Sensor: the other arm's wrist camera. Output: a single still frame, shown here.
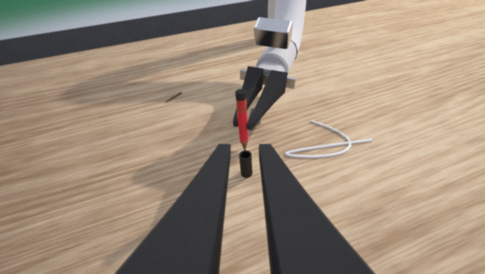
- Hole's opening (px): (245, 154)
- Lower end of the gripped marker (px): (244, 150)
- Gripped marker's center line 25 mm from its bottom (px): (243, 136)
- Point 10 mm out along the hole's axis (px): (244, 149)
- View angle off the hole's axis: 43.5°
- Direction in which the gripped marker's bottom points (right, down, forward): [0.05, 0.73, 0.68]
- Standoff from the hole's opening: 0.0080 m
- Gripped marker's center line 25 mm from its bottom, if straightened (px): (243, 136)
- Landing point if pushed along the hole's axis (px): (245, 154)
